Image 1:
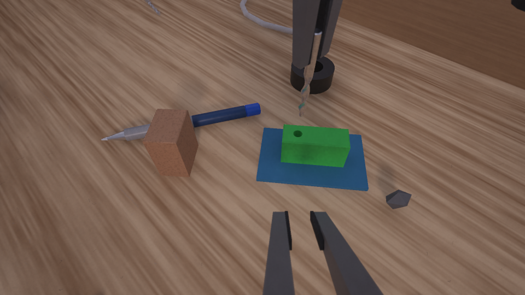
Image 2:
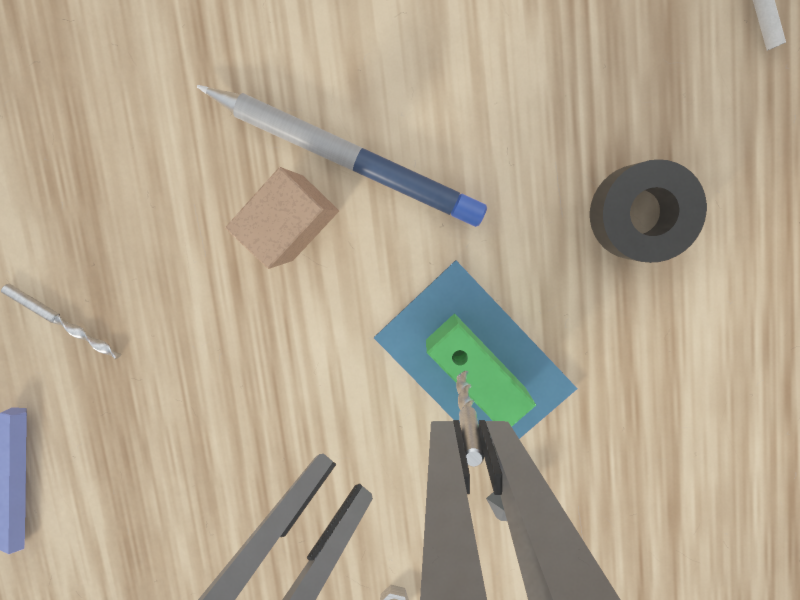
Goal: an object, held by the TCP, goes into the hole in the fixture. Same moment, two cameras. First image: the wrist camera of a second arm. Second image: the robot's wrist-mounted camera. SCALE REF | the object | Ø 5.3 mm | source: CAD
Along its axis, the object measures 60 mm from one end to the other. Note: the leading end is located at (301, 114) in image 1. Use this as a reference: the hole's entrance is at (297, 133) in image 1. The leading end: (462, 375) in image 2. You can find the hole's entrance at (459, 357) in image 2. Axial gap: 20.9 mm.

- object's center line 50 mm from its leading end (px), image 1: (313, 49)
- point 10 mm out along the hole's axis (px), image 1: (299, 124)
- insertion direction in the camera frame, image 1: [0.01, 0.62, 0.78]
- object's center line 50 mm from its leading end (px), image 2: (471, 439)
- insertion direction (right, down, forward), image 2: [0.04, -0.15, 0.99]
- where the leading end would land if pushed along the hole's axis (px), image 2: (458, 360)
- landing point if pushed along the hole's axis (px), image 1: (298, 134)

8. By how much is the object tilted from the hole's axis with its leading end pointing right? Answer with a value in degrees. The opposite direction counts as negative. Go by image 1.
-2

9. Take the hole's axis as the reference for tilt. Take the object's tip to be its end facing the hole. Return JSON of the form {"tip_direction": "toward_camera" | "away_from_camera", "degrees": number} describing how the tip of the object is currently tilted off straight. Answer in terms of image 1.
{"tip_direction": "away_from_camera", "degrees": 4}

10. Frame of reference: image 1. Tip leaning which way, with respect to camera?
Away from the camera.

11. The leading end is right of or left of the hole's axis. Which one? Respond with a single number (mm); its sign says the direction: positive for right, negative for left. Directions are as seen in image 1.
+0.4

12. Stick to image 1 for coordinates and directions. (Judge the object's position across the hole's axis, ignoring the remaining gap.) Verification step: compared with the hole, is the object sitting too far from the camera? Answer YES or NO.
NO

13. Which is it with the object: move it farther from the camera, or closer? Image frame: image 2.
Move it closer to the camera, 0.8 mm.

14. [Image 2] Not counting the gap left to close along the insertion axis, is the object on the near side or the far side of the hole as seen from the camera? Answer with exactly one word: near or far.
far
